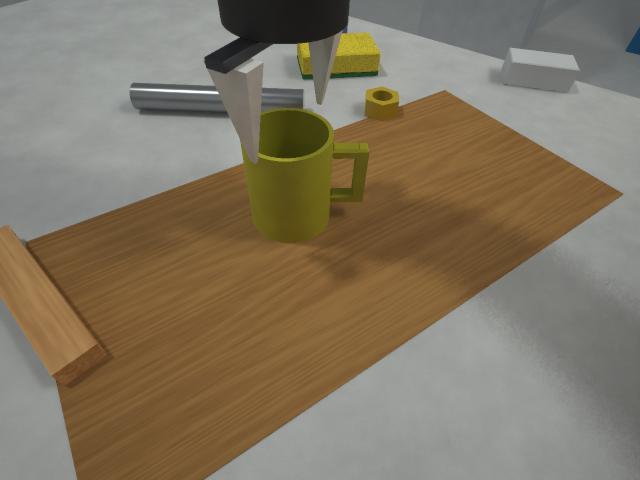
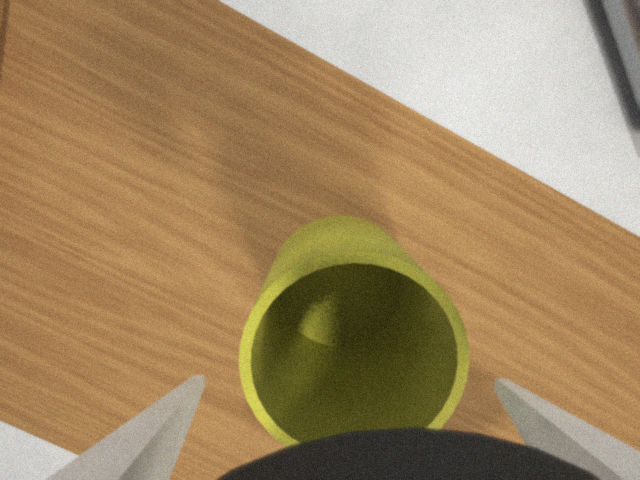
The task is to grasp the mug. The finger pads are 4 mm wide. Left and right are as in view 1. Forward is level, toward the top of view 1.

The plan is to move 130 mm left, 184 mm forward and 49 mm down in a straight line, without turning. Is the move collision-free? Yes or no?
Yes
